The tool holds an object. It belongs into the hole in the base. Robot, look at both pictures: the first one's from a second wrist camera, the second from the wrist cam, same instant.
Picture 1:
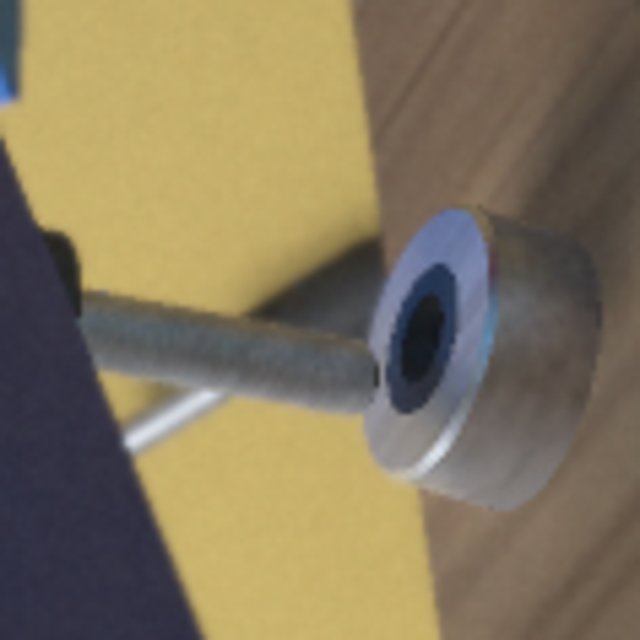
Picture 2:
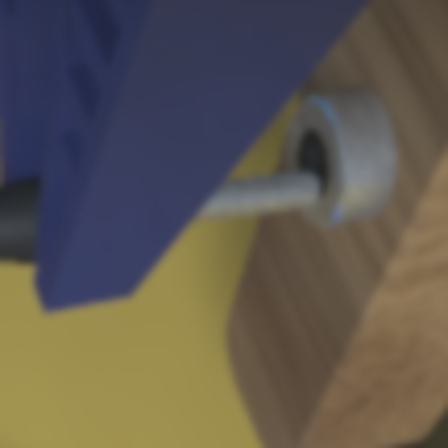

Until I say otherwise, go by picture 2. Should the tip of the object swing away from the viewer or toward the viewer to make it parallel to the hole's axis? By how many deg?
toward, 7°

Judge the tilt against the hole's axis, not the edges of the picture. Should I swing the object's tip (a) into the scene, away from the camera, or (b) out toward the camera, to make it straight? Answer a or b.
b

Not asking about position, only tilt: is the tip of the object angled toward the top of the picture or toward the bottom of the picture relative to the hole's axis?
down

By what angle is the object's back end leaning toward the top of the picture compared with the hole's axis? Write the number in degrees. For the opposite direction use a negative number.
6

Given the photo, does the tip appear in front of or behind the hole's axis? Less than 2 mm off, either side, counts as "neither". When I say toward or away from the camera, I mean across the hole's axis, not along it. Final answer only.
in front

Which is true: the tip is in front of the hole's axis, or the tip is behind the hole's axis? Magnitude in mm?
in front, 2.5 mm

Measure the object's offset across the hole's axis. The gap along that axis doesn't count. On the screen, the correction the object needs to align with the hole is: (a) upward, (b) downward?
(a) upward

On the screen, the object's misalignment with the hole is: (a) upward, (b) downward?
(b) downward

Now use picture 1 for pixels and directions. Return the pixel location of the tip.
[365, 380]

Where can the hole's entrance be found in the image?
[422, 339]

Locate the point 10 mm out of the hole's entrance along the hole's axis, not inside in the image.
[240, 284]

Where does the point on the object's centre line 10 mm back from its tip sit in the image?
[190, 347]

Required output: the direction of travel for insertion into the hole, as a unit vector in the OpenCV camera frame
[0.94, 0.30, 0.13]

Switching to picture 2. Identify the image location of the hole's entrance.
[313, 164]

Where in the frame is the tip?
[313, 188]

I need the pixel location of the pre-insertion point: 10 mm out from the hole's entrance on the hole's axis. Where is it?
[228, 184]

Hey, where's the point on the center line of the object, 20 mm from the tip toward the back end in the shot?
[145, 208]

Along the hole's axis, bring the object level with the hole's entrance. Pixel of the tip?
[326, 186]

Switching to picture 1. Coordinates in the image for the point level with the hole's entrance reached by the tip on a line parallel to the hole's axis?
[391, 388]

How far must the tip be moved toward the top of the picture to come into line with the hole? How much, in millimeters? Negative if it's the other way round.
2.9
